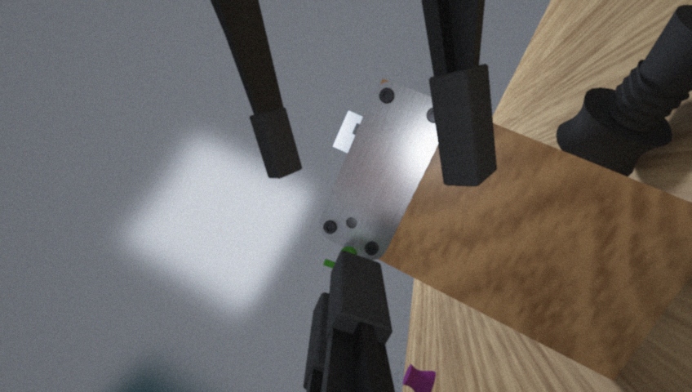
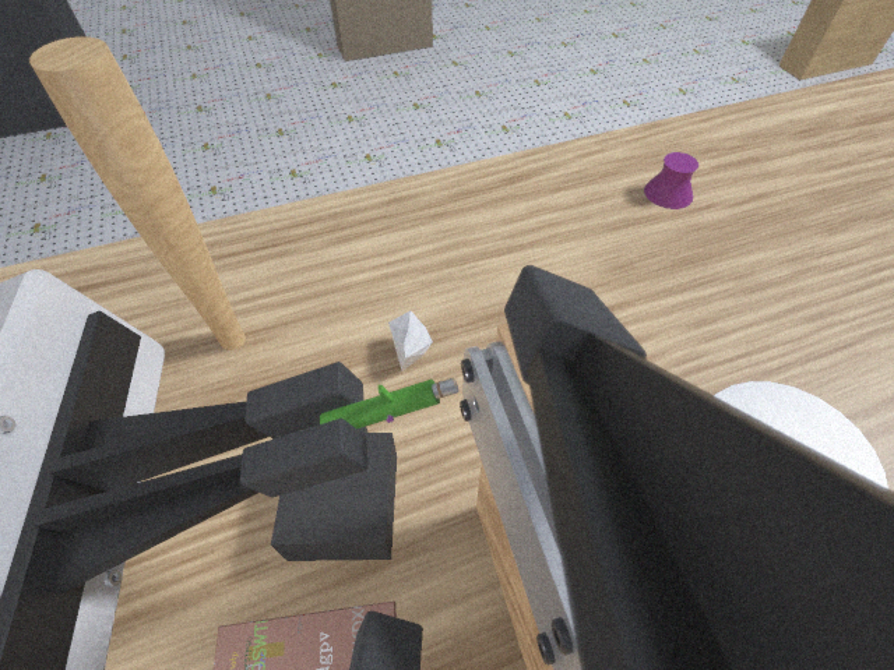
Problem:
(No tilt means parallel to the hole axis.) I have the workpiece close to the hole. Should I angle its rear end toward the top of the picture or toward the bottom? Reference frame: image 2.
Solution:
Top
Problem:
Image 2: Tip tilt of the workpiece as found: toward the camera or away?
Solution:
As found, the tip is tilted 21° toward the camera.
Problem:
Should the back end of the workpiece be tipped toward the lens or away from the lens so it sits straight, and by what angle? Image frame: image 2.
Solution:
Toward the lens, 21°
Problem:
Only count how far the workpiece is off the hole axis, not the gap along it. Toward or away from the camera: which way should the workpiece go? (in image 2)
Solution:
Toward the camera
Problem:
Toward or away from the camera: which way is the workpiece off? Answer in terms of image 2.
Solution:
Away from the camera
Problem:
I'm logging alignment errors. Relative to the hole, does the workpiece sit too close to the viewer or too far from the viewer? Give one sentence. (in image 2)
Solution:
It sits too far from the viewer.
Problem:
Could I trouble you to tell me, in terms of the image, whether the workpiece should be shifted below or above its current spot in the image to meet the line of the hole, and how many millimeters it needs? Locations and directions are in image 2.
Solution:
Below, 5.9 mm
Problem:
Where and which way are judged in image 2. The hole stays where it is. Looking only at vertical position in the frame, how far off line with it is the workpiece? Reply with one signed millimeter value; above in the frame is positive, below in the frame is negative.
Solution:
+5.9 mm
